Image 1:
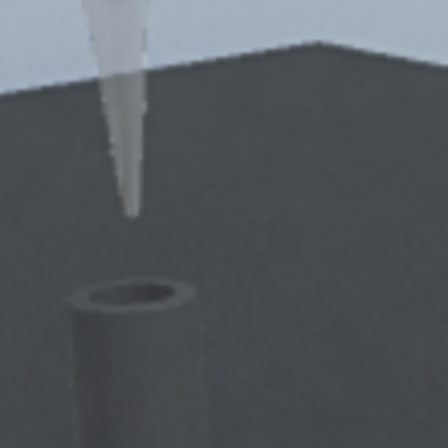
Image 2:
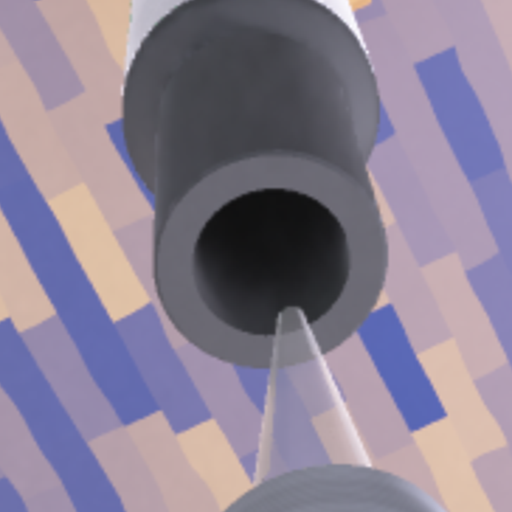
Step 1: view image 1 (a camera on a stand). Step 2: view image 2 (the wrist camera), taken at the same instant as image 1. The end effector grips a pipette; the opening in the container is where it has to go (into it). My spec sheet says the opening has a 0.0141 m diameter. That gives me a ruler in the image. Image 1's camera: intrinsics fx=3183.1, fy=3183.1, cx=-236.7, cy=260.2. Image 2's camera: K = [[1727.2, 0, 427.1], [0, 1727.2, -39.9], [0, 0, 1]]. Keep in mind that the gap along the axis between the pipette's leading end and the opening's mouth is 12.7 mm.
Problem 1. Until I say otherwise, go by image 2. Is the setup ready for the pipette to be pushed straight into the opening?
Yes. It's lined up and straight, so slide it straight in.
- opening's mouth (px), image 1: (131, 294)
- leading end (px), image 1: (132, 215)
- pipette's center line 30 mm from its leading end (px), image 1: (117, 28)
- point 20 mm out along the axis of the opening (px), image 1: (122, 171)
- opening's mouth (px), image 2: (271, 262)
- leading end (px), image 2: (291, 318)
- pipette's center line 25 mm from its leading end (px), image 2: (313, 478)
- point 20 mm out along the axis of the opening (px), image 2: (285, 365)
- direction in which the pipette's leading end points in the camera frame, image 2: [-0.14, -0.24, 0.96]
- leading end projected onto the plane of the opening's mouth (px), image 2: (281, 257)
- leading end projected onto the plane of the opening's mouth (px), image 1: (137, 293)

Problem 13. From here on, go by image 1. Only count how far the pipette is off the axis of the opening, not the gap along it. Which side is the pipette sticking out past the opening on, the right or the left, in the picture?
right
